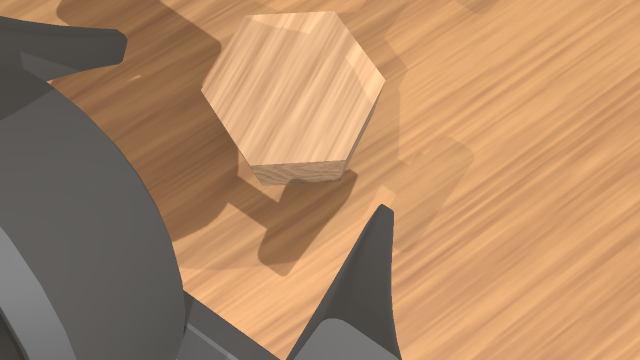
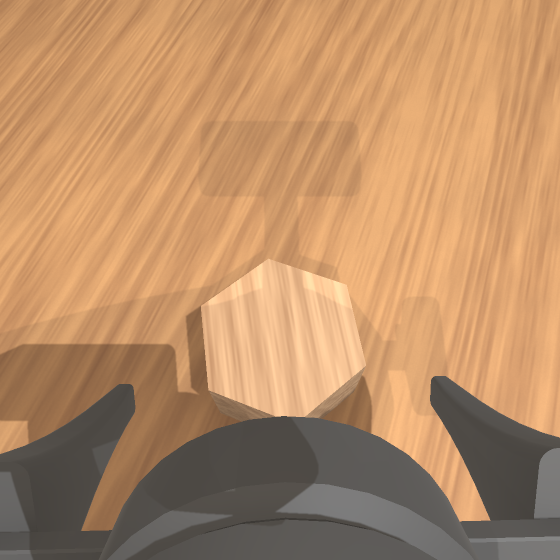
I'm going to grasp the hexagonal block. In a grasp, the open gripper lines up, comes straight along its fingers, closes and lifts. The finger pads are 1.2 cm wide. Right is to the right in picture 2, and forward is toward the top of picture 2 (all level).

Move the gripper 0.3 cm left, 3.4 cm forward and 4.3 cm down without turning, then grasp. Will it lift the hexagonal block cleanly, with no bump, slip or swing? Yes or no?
Yes
